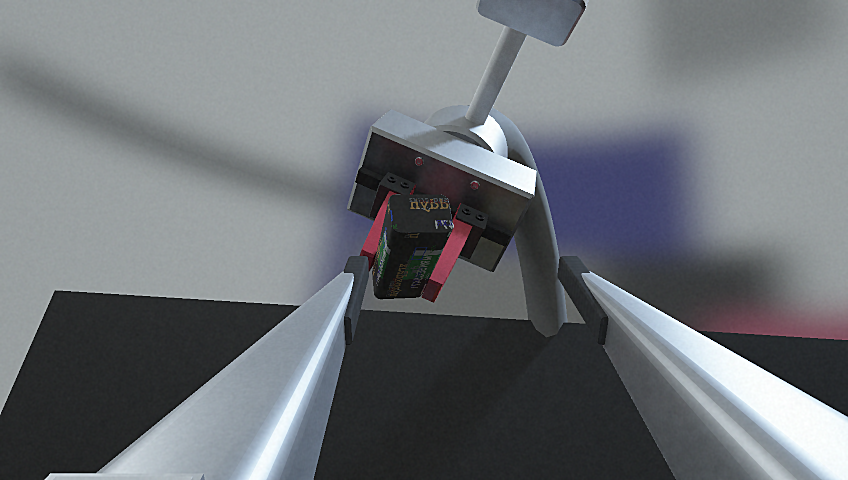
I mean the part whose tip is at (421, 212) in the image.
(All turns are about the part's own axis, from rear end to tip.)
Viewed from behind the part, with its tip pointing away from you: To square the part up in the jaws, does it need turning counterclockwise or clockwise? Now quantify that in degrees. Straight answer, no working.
Counterclockwise, 28°
